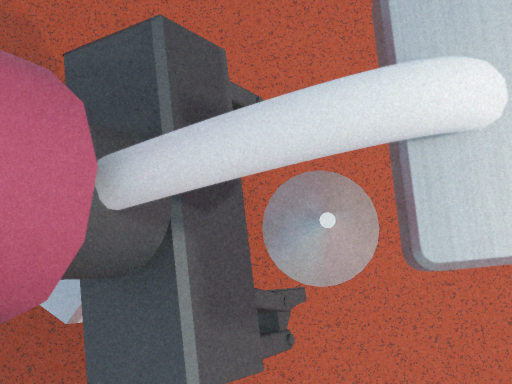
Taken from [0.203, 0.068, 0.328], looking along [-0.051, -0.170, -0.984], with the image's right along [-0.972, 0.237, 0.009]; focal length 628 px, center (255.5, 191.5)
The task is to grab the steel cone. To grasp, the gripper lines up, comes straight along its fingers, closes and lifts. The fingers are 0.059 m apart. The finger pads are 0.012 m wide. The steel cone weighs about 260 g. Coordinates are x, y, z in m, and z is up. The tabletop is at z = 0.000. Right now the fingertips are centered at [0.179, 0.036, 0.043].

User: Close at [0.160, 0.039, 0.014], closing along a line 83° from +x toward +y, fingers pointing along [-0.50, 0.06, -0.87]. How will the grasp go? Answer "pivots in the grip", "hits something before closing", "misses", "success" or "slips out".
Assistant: slips out
